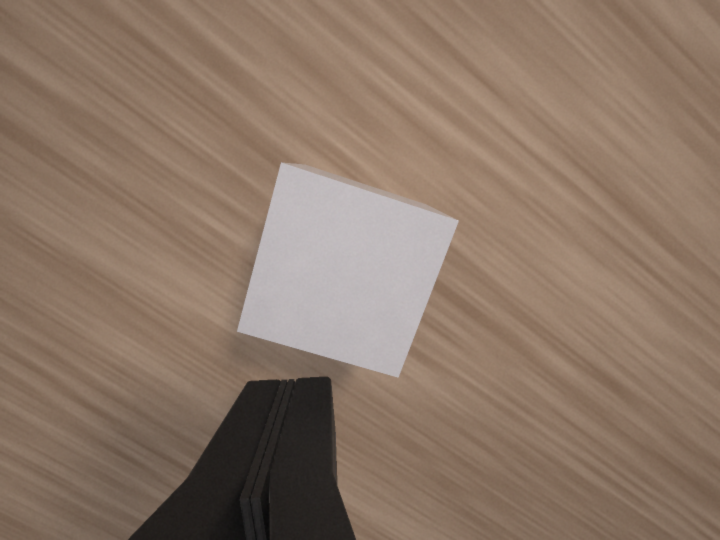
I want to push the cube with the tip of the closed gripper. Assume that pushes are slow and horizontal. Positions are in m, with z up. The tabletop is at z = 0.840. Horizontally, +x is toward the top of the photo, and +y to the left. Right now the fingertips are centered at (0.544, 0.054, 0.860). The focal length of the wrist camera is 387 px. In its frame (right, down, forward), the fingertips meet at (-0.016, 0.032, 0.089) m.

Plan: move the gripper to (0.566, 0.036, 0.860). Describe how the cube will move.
It slides, and turns counterclockwise by about 20° (seen from above).
